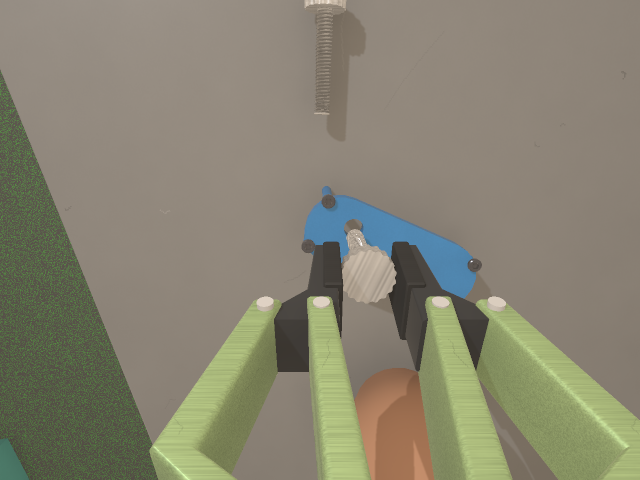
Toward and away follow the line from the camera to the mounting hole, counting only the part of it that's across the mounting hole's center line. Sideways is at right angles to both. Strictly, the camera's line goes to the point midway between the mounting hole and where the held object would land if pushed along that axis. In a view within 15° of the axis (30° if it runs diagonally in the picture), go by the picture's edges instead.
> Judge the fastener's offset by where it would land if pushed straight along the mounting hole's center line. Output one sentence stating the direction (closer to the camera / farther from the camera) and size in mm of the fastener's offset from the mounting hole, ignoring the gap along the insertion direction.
The fastener is 3 mm farther from the camera.
